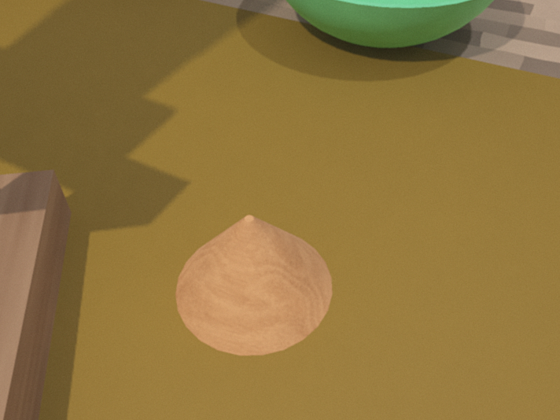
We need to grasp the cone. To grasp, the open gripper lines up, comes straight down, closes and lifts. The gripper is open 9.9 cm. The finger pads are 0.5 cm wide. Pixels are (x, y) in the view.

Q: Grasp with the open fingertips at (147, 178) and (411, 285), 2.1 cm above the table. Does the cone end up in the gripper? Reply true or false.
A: false
